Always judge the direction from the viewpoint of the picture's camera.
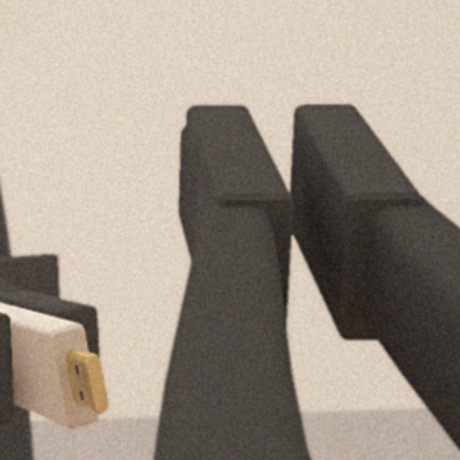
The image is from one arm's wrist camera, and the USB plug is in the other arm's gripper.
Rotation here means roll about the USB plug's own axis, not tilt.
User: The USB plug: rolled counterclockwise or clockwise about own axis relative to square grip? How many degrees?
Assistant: counterclockwise, 9°

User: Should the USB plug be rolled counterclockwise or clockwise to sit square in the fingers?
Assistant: clockwise
